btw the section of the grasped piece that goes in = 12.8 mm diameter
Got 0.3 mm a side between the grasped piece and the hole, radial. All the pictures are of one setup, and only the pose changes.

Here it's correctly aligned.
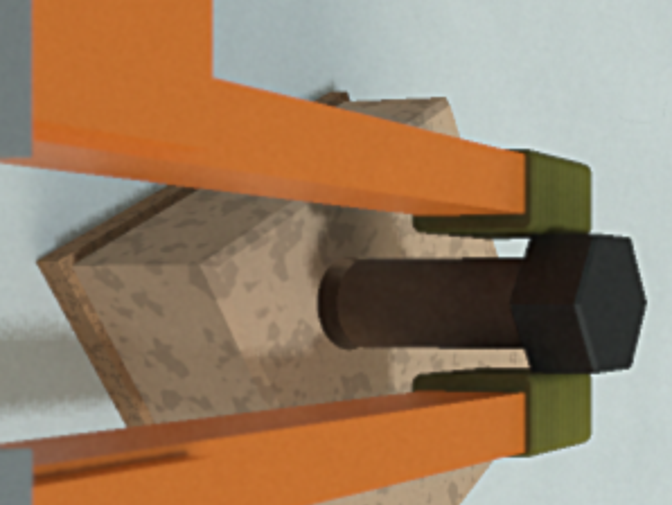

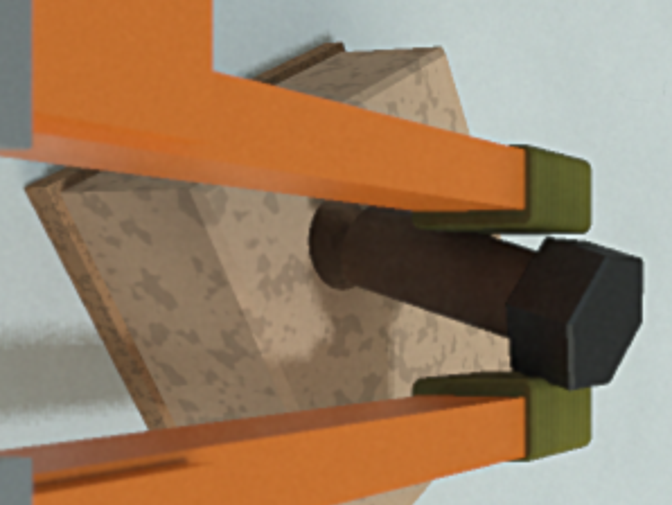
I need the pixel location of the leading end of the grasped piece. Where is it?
x=374, y=245

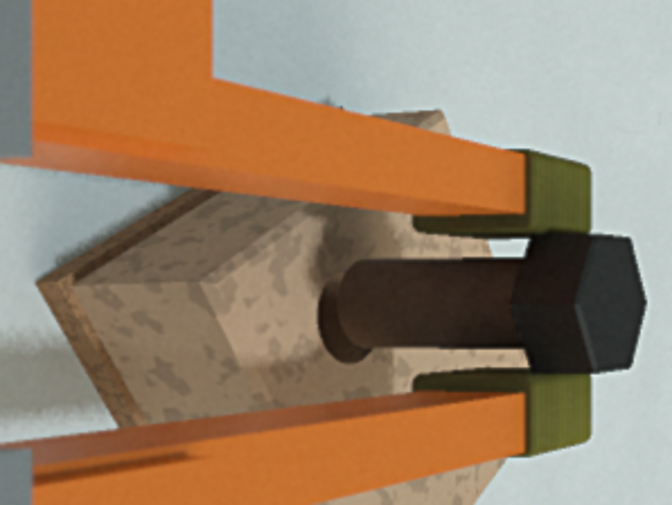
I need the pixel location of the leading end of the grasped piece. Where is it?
x=368, y=303

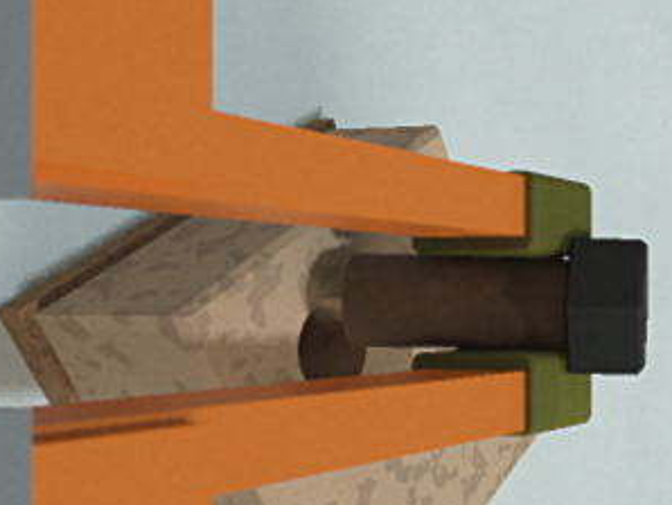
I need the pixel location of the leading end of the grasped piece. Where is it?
x=356, y=299

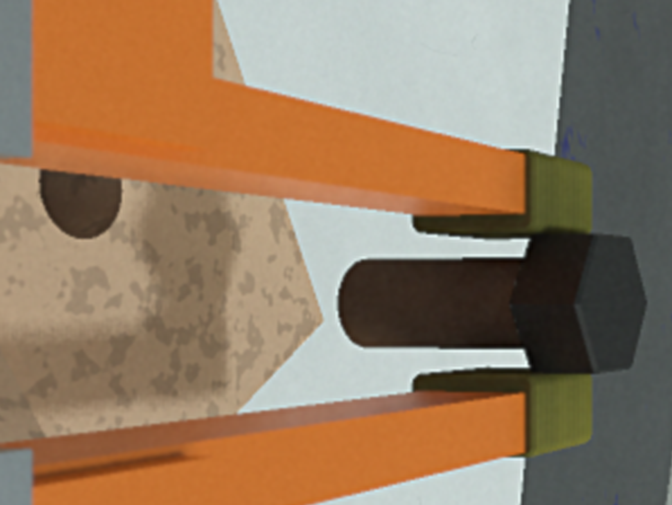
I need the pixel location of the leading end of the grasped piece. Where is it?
x=368, y=303
